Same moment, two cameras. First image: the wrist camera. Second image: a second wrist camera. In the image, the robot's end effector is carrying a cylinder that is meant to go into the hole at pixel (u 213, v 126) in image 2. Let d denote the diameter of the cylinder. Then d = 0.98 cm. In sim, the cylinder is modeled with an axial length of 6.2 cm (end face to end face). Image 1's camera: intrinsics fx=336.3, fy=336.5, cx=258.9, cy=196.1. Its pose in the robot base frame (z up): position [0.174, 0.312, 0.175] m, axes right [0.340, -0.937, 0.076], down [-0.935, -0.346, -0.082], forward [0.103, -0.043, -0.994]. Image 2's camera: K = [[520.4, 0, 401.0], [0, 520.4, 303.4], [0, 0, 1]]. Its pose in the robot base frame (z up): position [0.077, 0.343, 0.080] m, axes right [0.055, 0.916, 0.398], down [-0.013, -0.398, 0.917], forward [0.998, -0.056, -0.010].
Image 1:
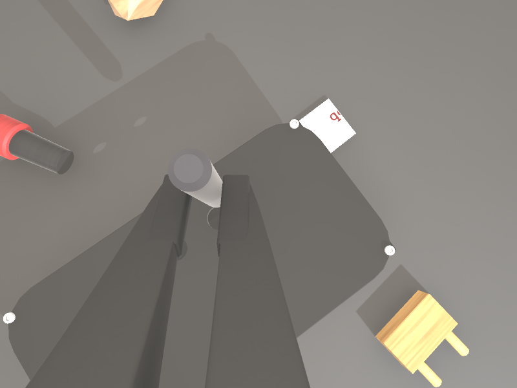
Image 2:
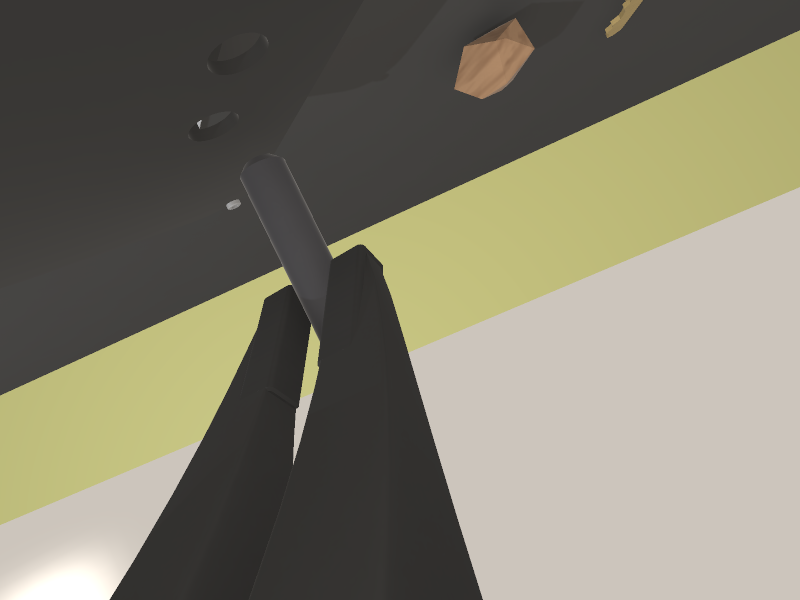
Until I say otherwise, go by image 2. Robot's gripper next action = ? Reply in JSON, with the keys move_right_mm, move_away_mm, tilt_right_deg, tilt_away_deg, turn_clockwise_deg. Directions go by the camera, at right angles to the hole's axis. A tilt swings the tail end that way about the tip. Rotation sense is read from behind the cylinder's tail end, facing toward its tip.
{"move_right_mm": -4.5, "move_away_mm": -6.9, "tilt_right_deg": 2, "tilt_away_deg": 3, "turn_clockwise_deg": 0}
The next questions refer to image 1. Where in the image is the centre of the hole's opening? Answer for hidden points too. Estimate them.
(219, 217)
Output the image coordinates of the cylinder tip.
(216, 195)
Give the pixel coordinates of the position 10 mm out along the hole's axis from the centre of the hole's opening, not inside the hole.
(216, 215)
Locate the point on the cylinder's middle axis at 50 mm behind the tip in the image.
(197, 176)
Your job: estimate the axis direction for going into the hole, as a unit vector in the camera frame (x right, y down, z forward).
[-0.02, 0.15, 0.99]
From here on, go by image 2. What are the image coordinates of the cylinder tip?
(259, 162)
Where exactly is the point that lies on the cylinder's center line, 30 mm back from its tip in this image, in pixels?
(323, 293)
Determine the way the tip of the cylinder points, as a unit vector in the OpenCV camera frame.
[-0.44, -0.90, 0.02]
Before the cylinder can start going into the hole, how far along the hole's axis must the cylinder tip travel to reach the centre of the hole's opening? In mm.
7.3 mm
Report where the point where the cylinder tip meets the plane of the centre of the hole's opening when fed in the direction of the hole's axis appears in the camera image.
(241, 129)
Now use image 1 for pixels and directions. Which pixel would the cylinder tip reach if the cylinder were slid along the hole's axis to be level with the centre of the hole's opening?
(218, 198)
